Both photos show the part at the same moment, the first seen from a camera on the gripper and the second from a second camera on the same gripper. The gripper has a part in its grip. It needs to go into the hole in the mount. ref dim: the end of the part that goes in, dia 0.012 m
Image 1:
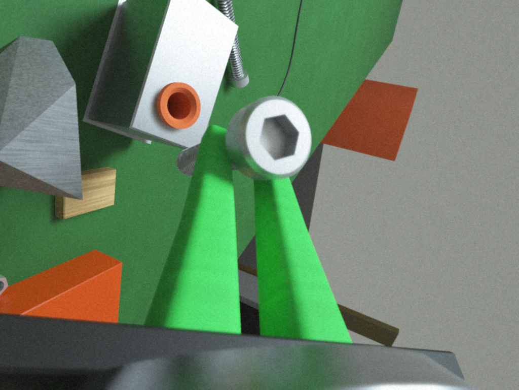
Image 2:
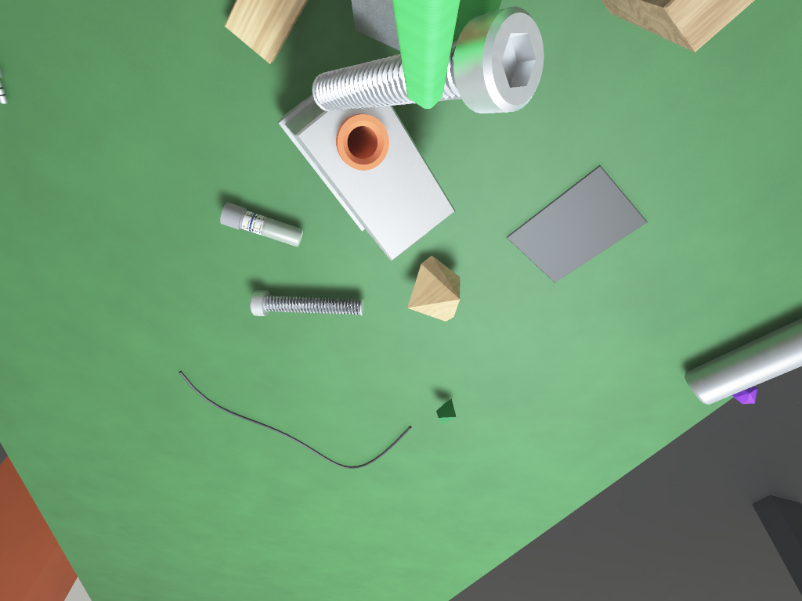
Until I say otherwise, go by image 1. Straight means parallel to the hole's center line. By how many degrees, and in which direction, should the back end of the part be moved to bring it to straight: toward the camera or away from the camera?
18°, away from the camera
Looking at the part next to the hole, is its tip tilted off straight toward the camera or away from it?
Its tip is tilted off away from the camera.
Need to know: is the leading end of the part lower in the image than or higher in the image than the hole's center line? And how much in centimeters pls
2.39 cm lower
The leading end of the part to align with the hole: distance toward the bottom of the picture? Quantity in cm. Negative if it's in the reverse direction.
-2.39
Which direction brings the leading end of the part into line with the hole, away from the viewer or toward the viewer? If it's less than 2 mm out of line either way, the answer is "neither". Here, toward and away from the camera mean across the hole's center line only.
neither
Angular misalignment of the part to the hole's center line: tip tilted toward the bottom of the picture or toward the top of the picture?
down
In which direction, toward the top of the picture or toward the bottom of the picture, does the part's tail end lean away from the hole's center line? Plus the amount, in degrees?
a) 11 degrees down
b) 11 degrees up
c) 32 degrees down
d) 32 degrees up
b
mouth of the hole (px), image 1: (181, 106)
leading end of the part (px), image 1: (189, 162)
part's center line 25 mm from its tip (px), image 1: (206, 157)
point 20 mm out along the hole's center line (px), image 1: (205, 107)
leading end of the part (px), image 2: (327, 92)
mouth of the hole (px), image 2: (363, 143)
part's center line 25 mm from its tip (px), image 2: (369, 85)
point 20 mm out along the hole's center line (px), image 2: (376, 149)
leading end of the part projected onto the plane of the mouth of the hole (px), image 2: (320, 92)
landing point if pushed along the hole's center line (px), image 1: (171, 157)
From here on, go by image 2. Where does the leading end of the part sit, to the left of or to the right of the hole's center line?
left
